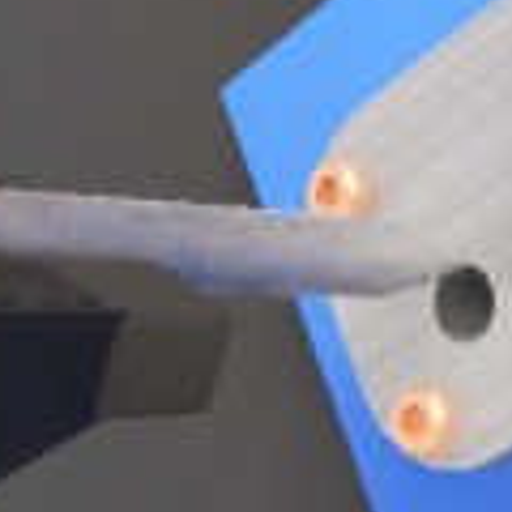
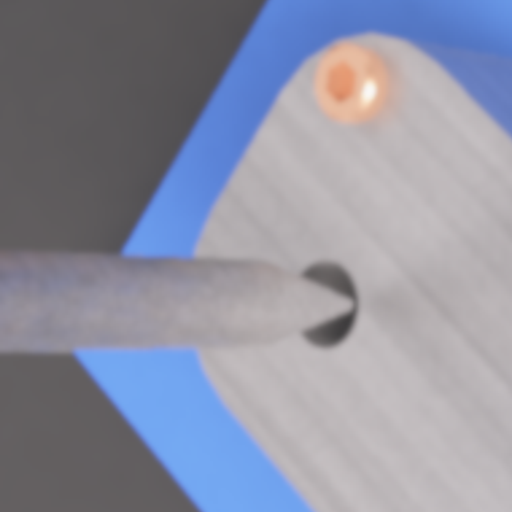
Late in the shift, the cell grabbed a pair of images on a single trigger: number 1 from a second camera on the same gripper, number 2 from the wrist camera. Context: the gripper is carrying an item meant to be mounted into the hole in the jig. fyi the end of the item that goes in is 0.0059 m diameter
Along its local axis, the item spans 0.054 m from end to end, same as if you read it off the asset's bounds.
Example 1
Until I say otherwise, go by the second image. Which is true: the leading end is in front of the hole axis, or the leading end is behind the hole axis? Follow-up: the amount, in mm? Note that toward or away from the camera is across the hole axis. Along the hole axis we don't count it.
in front, 3 mm
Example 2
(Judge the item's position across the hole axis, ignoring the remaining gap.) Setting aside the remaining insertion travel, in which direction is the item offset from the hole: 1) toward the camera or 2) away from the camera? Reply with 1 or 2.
1
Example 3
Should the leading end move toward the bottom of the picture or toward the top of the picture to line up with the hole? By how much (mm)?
0 mm
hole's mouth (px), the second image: (324, 304)
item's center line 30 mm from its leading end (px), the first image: (134, 246)
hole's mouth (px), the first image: (464, 303)
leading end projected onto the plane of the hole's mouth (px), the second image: (361, 304)
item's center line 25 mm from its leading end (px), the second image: (60, 301)
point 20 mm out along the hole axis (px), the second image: (102, 302)
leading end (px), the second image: (348, 304)
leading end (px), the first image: (464, 262)
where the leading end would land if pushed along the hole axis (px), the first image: (477, 262)
